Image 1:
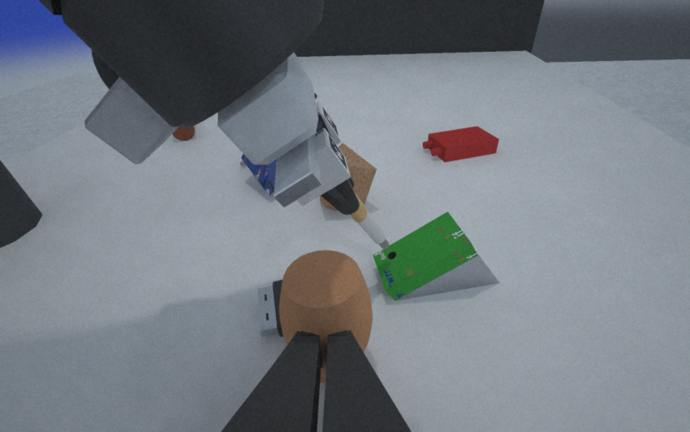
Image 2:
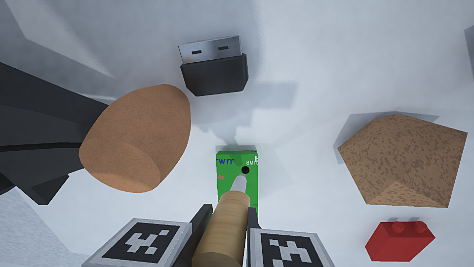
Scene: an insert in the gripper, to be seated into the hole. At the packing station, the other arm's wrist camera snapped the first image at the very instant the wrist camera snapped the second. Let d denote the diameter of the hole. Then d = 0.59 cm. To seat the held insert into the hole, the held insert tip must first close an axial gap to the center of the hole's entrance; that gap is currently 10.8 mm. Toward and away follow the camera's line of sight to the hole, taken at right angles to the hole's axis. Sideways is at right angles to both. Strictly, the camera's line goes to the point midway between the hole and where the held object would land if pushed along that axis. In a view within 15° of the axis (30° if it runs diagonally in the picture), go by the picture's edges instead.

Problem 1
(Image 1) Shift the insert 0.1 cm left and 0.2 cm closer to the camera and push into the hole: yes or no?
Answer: No. That move goes the wrong way. Swing the insert's back end 3 degrees farther from the camera, pivoting on its tip. Move the insert 0.1 cm left and 0.2 cm farther from the camera. Then guide it straight in.
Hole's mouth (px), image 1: (391, 255)
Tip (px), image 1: (386, 246)
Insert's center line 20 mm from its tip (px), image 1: (370, 226)
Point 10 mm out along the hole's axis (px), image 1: (384, 245)
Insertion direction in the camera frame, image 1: [0.52, 0.64, 0.56]
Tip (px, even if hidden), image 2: (242, 176)
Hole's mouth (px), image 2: (245, 170)
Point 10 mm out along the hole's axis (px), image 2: (245, 174)
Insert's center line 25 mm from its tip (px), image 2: (237, 192)
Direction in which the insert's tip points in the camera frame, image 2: [0.15, -0.14, 0.98]
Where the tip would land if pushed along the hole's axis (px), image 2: (242, 171)
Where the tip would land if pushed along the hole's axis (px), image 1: (394, 256)
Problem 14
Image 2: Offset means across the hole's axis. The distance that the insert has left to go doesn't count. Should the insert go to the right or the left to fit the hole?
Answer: It should go to the right.
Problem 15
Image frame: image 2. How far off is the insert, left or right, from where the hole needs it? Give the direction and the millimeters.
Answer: 2 mm left
